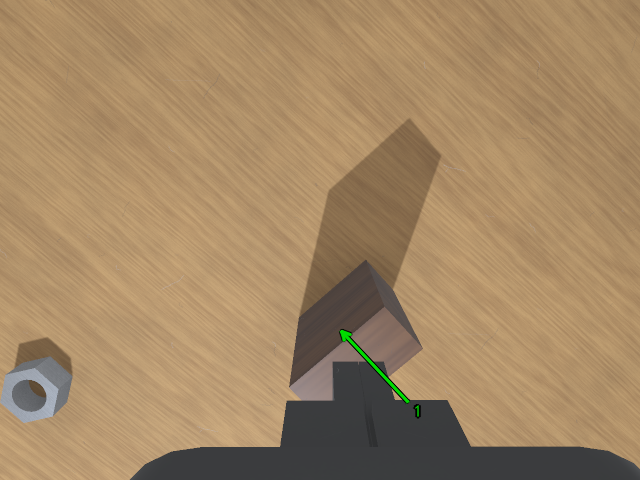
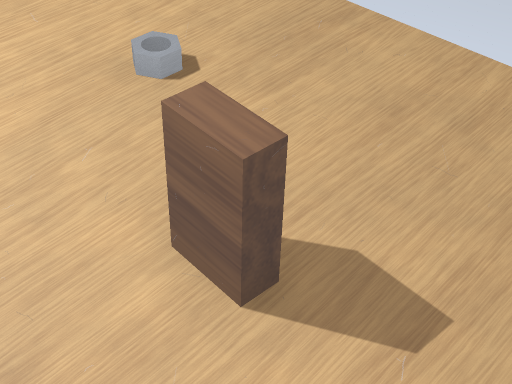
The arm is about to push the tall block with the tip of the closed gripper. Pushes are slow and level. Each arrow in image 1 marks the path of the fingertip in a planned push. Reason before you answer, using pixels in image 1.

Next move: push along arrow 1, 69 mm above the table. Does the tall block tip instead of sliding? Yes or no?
Center of mass: [349, 330]
Path: [407, 401] to [341, 331]
The push is 69 mm up, and the edge of the base is 15 mm past the center of mass.
Tipping takes table friction over about 0.2, and most tables have more.
Answer: Yes
